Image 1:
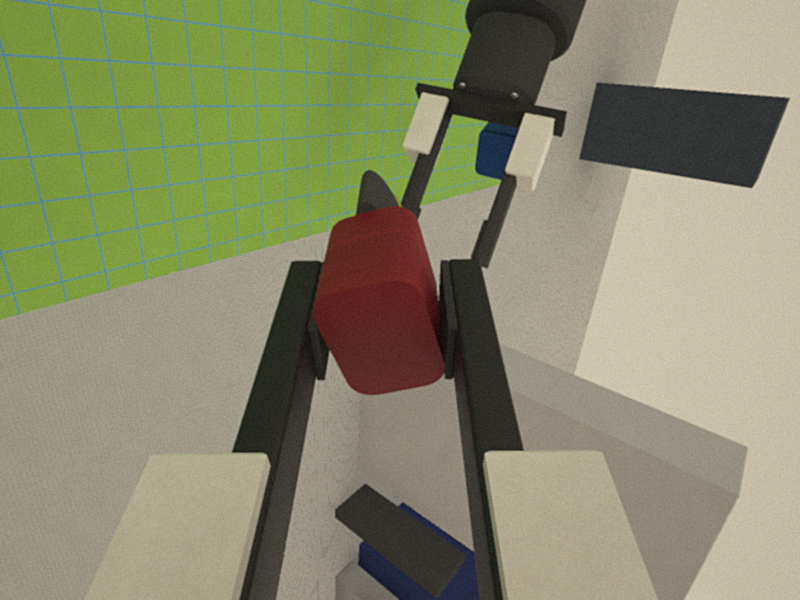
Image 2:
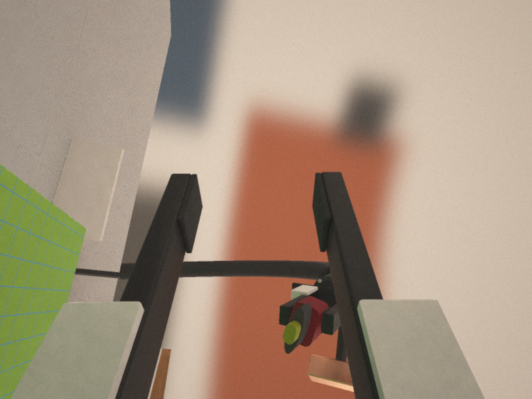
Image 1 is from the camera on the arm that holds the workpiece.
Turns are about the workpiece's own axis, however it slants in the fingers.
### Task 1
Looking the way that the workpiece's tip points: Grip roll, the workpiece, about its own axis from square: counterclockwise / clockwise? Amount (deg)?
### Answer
counterclockwise, 15°
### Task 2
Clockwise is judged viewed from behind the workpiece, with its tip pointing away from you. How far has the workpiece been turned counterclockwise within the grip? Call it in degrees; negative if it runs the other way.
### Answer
15
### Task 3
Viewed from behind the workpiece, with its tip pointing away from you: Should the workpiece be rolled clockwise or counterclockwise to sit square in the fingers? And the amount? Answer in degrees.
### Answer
clockwise, 15°
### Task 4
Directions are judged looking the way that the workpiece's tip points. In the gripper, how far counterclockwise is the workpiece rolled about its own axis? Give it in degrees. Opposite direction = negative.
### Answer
15
